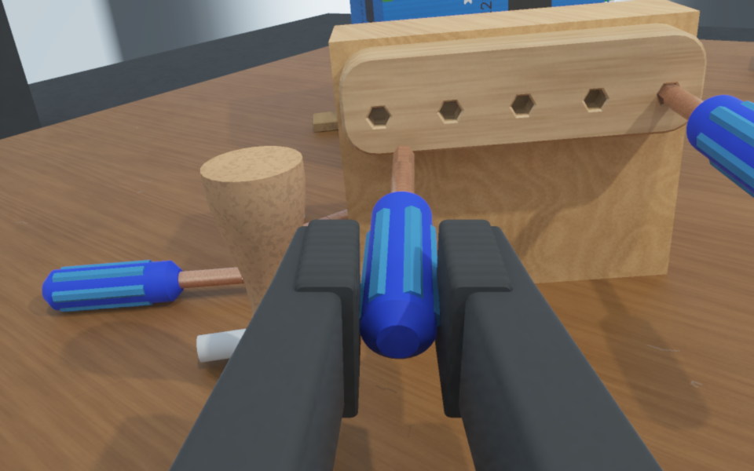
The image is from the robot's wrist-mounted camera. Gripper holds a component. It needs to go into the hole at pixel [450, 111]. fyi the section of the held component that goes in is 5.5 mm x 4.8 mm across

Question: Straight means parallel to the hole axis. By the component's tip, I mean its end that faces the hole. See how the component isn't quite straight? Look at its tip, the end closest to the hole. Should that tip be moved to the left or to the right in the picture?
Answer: Left

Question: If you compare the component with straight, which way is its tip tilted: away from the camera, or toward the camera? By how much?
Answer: Toward the camera, 5 degrees

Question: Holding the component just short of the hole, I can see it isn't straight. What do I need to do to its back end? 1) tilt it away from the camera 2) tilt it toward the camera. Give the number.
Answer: 2

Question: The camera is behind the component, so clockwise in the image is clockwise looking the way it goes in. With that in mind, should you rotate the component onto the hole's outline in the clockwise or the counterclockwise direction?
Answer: Rotate it in the counterclockwise direction.

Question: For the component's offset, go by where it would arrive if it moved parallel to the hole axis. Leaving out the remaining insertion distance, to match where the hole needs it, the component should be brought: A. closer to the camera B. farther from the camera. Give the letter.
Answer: A

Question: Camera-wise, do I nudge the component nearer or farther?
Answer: nearer

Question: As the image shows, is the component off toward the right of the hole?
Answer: No
